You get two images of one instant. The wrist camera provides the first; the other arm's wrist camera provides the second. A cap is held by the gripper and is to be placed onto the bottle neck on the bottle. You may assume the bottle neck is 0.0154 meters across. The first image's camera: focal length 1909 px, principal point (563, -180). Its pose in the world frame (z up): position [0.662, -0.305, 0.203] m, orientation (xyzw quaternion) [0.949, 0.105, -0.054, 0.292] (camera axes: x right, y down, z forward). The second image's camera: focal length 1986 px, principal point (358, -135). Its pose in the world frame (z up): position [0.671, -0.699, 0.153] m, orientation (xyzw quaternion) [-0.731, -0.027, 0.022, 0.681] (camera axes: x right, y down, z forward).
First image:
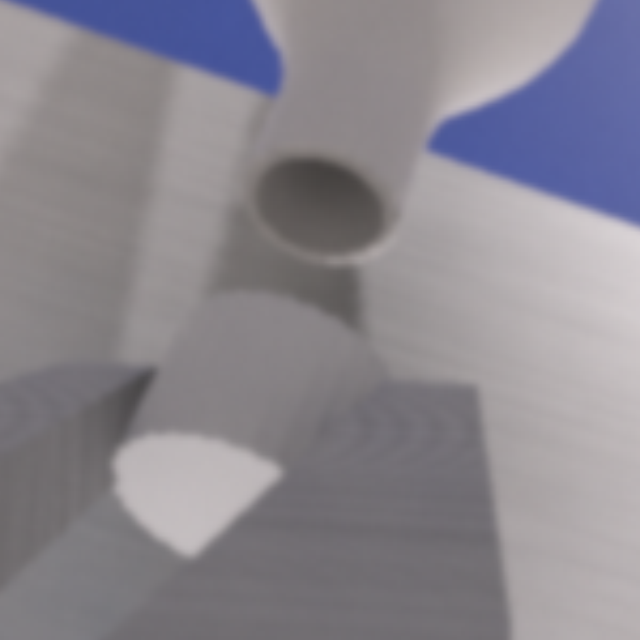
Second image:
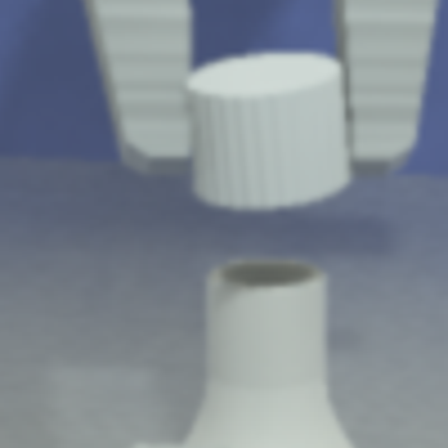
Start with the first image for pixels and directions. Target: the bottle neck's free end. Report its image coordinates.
(319, 207)

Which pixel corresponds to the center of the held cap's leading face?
(288, 366)

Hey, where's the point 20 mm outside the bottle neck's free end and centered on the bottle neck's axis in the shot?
(255, 374)

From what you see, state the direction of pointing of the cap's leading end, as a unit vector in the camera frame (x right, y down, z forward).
[0.26, -0.60, 0.76]

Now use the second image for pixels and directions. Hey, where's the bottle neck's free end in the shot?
(266, 273)

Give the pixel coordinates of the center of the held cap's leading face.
(273, 182)

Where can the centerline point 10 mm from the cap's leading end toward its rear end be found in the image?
(266, 108)

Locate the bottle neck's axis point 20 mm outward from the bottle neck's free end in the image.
(266, 126)

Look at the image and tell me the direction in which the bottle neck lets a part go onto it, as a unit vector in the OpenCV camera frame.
[-0.01, 1.00, 0.07]

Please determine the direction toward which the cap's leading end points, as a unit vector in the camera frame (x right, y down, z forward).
[0.08, 0.98, 0.16]

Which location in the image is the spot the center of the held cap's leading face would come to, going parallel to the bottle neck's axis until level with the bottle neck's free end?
(273, 286)

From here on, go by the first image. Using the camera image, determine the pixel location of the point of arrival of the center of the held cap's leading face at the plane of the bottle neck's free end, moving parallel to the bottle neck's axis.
(329, 253)

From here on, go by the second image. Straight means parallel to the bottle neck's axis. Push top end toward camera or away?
away

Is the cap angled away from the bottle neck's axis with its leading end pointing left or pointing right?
Right

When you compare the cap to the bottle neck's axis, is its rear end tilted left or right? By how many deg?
5° left

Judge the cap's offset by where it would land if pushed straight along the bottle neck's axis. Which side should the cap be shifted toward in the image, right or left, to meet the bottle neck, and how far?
Left, 0.9 mm

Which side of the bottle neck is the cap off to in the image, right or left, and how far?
Right, 0.9 mm

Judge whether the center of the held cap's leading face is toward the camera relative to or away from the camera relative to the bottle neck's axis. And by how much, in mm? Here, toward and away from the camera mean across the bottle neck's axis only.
6.0 mm toward

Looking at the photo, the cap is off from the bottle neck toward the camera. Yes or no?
Yes

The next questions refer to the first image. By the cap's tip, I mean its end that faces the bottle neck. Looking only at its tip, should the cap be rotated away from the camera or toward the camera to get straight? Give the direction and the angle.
Away from the camera, 6°

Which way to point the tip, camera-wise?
Away from the camera.

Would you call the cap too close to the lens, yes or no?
No

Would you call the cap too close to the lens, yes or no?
No
